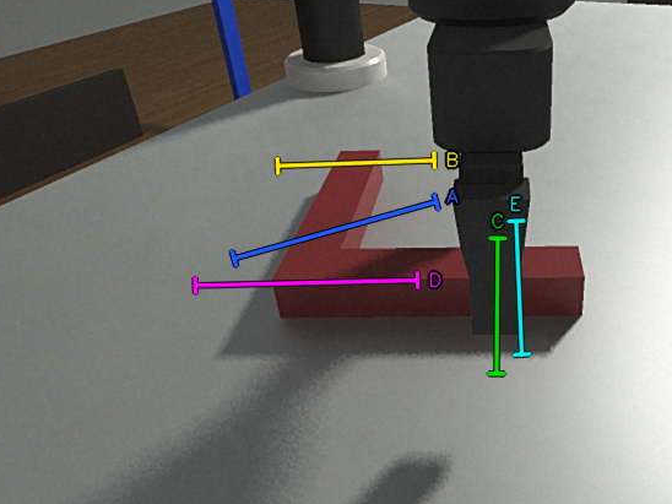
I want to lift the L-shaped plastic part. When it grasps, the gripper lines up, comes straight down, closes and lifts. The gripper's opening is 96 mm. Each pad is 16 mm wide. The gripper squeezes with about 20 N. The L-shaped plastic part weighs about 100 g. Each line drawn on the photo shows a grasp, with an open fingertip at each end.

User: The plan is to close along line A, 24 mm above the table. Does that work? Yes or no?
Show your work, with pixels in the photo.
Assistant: Open fingertips: (234, 258) and (436, 201)
Way in: clear.
Between the pads: nothing. They close 4 mm short of it.
Answer: No
